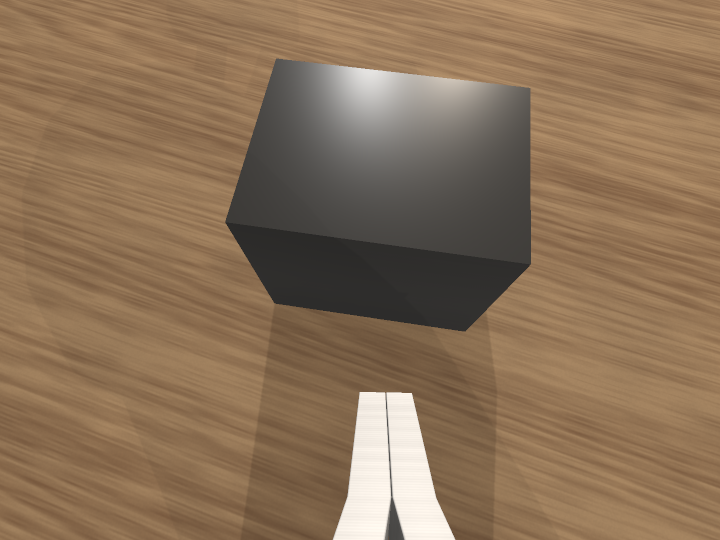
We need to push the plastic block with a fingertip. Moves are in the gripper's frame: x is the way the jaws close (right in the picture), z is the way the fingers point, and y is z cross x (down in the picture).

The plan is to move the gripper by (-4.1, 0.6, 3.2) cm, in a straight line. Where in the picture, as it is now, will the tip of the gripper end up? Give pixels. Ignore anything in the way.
(256, 351)

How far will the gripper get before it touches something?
All the way

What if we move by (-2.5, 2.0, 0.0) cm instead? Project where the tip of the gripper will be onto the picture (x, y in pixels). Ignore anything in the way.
(291, 463)

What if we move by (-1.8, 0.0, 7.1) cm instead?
(333, 280)

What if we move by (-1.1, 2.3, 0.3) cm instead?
(341, 462)

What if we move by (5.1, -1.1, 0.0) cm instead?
(593, 387)

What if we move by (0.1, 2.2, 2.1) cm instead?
(382, 412)

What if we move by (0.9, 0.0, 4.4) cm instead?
(405, 319)

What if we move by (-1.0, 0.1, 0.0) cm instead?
(346, 417)
